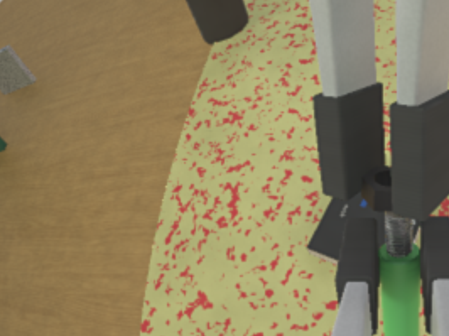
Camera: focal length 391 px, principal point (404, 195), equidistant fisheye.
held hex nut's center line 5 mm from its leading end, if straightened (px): (387, 183)
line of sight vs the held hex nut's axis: 55°
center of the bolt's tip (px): (398, 211)

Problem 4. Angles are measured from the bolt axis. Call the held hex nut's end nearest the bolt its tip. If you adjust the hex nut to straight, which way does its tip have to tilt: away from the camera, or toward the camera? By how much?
Toward the camera, 6 degrees

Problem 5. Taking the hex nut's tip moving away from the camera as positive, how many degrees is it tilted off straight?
6°

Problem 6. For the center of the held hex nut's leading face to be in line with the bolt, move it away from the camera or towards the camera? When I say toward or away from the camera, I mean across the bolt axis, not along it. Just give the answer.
towards

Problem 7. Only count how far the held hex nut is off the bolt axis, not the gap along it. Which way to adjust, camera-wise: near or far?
Near.
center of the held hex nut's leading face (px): (387, 199)
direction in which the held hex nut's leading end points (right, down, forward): [-0.08, 0.83, 0.56]
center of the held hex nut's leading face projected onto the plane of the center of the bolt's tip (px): (388, 208)
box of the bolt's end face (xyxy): [384, 204, 412, 218]
